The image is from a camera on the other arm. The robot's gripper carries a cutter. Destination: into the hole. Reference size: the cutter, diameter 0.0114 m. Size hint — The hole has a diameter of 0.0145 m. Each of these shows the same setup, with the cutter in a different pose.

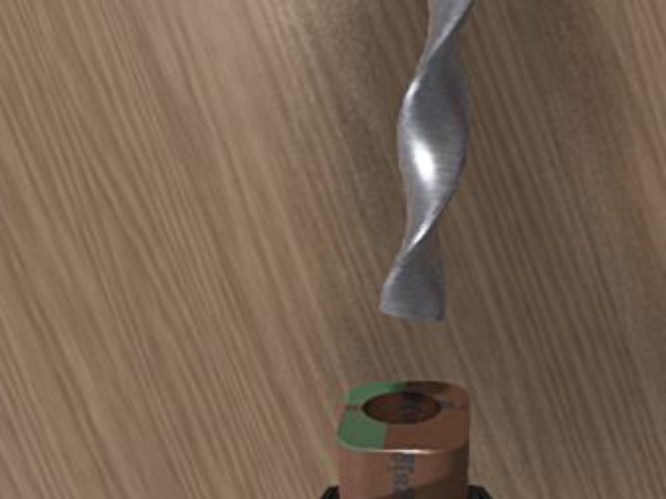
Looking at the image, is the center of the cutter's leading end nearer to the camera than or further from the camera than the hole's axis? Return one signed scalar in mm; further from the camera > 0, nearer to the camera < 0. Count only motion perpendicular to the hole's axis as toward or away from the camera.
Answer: -3.2

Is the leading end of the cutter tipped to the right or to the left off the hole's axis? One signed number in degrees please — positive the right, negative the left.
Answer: -7

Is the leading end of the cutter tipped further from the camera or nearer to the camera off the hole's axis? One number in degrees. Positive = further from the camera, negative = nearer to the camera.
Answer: 4

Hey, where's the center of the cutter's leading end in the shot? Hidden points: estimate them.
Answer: (412, 313)

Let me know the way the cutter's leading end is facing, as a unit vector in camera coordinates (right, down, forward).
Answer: [-0.11, 0.84, 0.54]

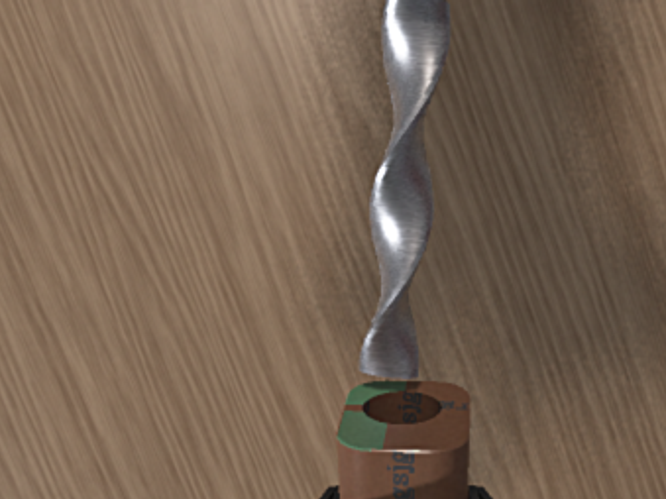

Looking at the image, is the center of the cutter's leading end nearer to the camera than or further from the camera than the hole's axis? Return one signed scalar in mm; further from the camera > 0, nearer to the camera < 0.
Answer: 8.0

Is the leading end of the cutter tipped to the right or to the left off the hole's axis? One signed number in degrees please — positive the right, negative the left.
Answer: -5

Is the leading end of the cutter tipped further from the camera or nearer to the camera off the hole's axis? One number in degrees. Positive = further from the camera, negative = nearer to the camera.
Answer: -5

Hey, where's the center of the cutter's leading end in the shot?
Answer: (388, 373)

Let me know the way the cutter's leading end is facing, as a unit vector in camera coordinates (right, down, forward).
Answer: [-0.09, 0.91, 0.40]

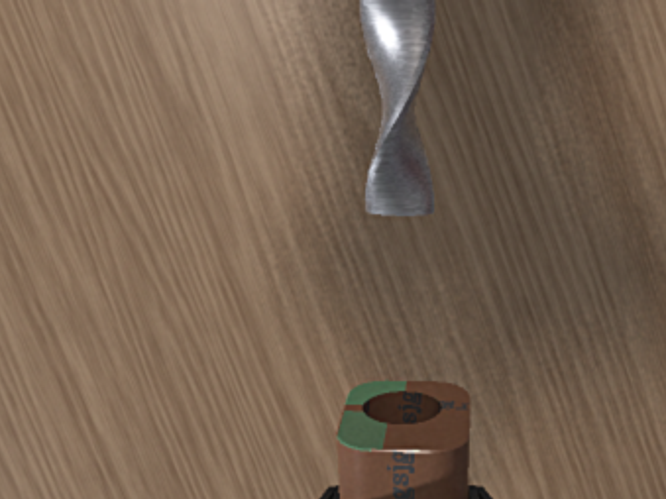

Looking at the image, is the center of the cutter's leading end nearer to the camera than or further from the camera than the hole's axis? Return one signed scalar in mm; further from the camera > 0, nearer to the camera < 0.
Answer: 0.0

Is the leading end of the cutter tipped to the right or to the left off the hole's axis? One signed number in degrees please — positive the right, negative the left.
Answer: 0

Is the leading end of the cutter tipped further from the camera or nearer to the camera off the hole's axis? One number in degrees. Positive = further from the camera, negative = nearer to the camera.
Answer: 0

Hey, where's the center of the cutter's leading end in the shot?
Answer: (399, 211)

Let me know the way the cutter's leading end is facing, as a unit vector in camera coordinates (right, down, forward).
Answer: [0.01, 0.87, 0.49]

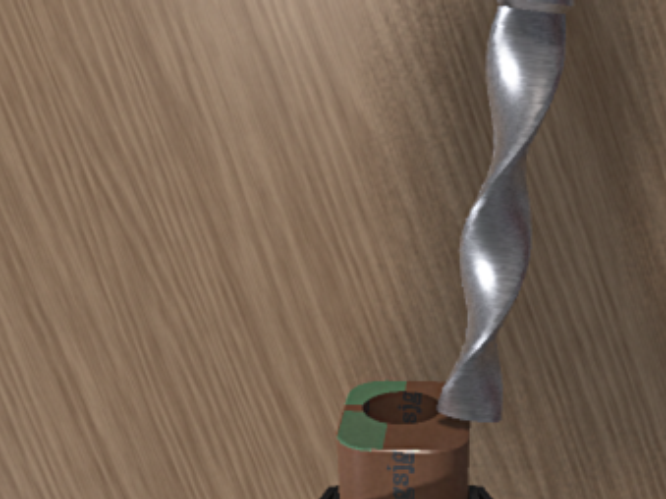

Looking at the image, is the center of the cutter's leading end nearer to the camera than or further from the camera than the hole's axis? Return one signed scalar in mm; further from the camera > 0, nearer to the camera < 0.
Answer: -8.3

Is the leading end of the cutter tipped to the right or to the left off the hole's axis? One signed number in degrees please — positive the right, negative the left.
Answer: -7

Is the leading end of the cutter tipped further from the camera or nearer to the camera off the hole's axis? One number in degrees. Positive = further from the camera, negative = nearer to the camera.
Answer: -1

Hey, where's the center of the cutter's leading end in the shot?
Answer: (469, 414)

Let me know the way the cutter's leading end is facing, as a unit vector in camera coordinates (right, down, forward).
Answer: [-0.11, 0.87, 0.47]

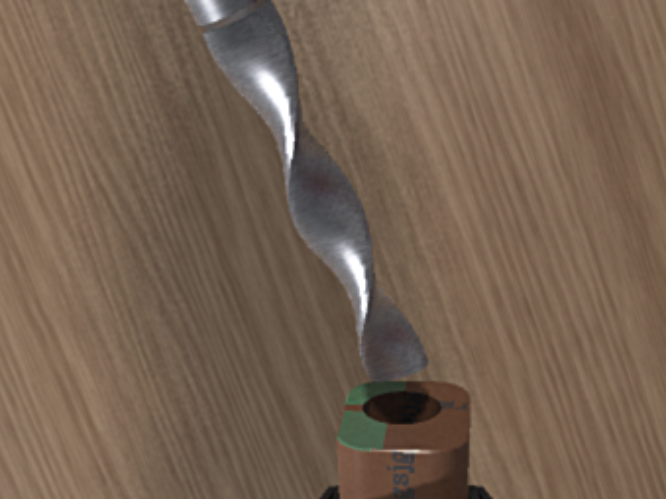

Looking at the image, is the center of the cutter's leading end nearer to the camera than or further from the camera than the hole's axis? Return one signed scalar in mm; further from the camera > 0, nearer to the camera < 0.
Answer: 1.6

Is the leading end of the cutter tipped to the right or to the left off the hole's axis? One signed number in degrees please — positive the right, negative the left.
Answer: 21

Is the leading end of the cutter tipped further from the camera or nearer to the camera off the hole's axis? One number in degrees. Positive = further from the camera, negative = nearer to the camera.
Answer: 9

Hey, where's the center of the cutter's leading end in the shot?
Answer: (399, 371)

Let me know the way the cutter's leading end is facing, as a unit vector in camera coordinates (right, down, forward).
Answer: [0.36, 0.73, 0.58]

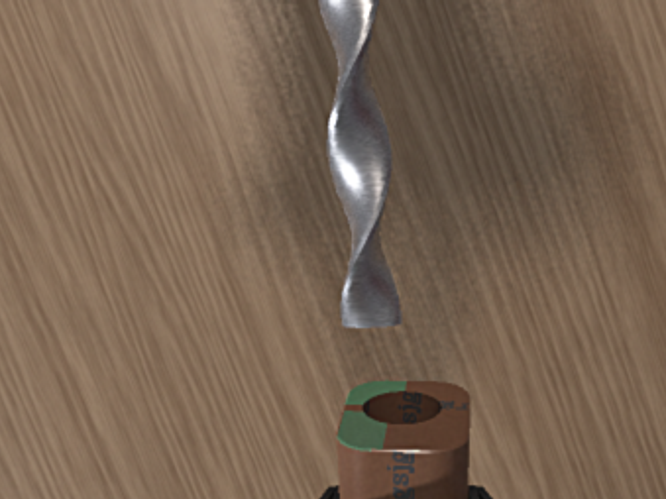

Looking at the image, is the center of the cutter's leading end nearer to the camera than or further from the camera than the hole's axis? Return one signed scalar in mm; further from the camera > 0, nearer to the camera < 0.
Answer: 12.3

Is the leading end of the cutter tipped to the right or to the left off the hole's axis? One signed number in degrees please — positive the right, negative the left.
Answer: 3

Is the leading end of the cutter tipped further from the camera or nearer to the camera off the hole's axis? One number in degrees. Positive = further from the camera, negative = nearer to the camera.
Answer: -8

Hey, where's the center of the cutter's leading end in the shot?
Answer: (371, 324)

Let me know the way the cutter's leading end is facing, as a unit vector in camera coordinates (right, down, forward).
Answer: [0.06, 0.93, 0.36]

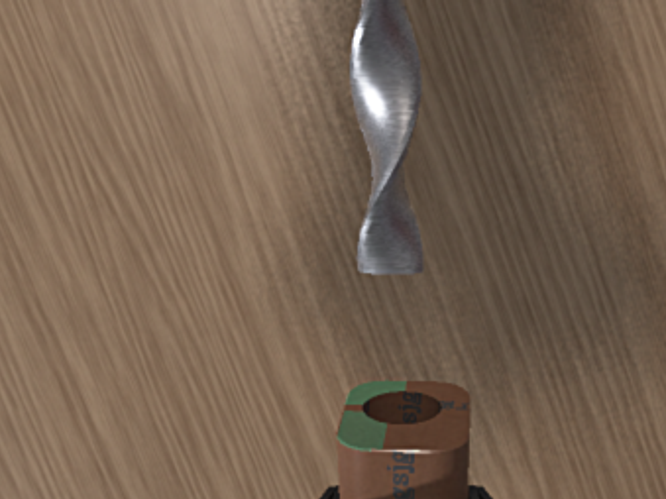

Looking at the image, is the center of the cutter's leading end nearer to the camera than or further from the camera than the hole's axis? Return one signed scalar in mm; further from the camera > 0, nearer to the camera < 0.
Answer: 1.0

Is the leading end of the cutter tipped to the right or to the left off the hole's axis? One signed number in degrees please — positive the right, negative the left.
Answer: 1

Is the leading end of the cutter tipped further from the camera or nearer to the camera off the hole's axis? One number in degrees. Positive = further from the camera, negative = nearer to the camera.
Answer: -4

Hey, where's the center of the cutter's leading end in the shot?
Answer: (390, 271)

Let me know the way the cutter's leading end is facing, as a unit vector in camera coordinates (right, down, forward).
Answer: [0.02, 0.90, 0.43]

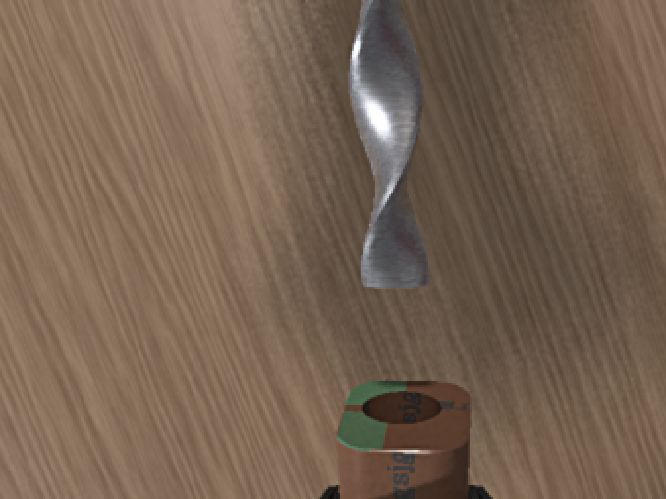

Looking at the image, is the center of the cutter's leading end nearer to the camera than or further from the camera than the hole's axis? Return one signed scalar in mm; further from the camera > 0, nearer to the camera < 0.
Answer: -2.7

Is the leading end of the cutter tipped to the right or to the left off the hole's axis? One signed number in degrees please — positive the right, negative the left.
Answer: 2

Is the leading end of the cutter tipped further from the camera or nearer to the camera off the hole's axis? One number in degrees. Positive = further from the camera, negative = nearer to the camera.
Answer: -2

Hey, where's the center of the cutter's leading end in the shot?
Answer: (395, 283)

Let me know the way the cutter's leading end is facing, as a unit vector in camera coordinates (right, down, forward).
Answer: [0.04, 0.89, 0.46]
